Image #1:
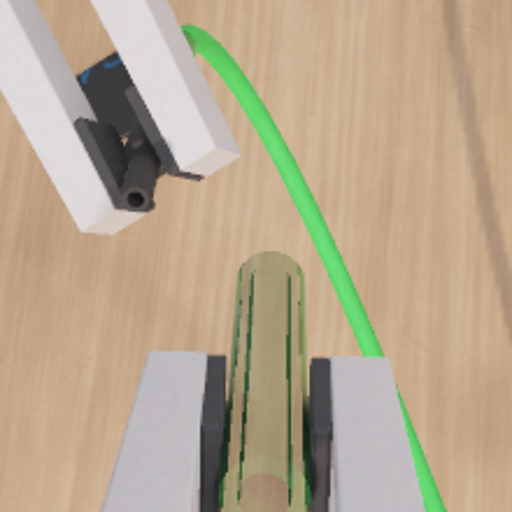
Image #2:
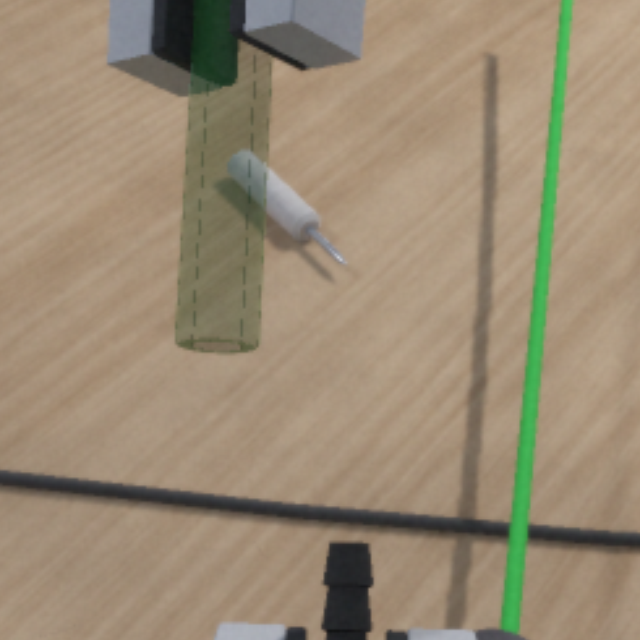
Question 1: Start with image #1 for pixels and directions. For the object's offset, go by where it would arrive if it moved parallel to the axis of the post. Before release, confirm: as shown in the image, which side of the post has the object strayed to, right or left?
Right
